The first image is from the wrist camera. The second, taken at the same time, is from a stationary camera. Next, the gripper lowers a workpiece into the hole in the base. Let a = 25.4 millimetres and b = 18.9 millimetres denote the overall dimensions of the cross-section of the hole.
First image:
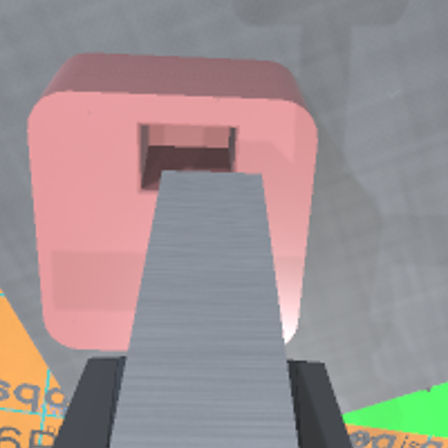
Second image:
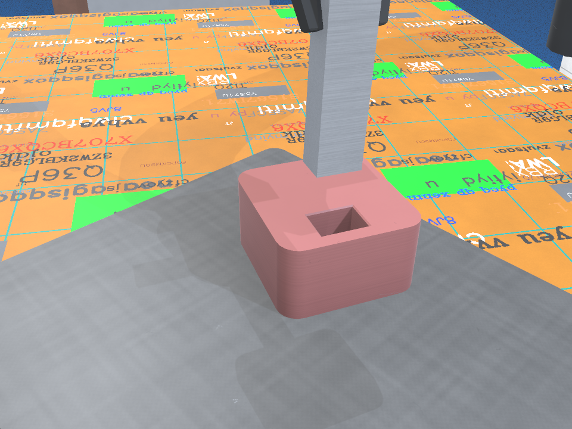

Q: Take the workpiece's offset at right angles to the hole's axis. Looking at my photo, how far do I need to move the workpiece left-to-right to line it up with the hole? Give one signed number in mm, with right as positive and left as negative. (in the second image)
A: +4.2 mm

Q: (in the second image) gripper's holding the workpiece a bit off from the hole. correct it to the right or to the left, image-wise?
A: to the right

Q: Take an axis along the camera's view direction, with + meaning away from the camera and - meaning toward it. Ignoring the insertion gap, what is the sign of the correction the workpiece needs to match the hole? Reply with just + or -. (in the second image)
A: +

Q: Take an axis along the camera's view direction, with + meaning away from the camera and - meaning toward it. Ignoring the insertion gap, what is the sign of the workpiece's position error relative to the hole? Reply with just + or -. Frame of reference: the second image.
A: -

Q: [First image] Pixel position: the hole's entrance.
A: x=187, y=160

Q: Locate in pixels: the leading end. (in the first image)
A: x=211, y=204

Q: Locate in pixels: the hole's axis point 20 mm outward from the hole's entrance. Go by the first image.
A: x=186, y=189

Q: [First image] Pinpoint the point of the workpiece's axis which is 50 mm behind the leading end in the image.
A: x=208, y=326

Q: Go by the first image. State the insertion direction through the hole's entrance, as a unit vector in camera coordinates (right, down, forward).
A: [-0.06, -0.47, 0.88]

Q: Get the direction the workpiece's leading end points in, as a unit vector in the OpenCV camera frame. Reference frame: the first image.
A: [-0.03, -0.46, 0.89]

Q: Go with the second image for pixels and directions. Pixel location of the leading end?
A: x=332, y=165

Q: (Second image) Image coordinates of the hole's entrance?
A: x=337, y=220

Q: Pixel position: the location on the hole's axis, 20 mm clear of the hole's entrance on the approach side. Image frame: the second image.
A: x=339, y=185

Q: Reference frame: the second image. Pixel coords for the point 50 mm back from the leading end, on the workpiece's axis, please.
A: x=341, y=59

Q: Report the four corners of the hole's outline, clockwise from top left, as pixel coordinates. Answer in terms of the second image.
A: x=306, y=214, x=352, y=205, x=369, y=225, x=321, y=235

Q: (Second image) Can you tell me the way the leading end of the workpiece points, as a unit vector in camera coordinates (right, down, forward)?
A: [-0.04, 0.84, 0.55]

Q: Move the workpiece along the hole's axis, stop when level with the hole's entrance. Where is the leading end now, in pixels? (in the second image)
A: x=328, y=224

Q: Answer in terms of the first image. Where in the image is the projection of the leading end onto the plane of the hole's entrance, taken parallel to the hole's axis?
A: x=209, y=153

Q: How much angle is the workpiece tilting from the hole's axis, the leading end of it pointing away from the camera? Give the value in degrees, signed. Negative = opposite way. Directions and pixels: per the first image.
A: 0

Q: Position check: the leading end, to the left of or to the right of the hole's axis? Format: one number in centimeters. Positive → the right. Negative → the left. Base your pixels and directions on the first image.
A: +0.59

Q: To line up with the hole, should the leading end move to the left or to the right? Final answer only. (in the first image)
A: left
